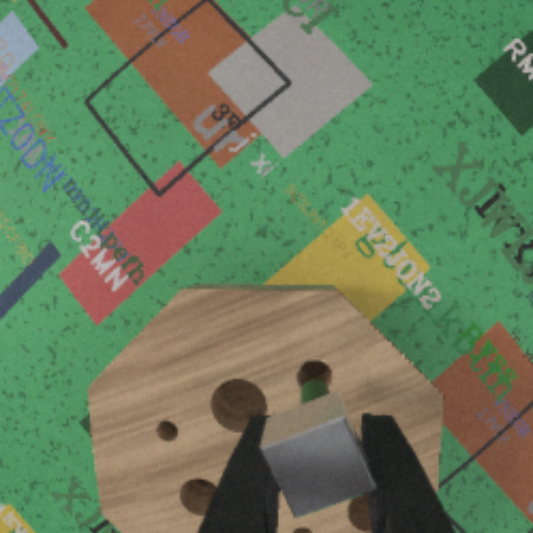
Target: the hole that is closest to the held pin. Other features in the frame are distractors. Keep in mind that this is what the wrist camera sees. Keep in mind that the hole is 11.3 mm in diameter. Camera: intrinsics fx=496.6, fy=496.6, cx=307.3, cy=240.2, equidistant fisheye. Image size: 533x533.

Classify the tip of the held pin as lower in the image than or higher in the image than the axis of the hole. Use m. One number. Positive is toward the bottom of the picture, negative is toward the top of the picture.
+0.0020
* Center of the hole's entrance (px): (315, 377)
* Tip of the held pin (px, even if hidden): (315, 392)
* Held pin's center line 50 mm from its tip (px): (318, 455)
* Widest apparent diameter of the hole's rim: 34 px
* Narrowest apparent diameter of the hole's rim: 32 px
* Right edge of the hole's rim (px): (332, 376)
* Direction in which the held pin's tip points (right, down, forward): [0.00, 0.03, 1.00]
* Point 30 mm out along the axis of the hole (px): (317, 403)
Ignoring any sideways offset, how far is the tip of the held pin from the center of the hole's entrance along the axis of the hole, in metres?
Hard to tell when looking along the axis: roughly 0.0000 to 0.0160 m. A look from the side would help.
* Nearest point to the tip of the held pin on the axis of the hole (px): (316, 386)
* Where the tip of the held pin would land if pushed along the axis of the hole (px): (314, 382)
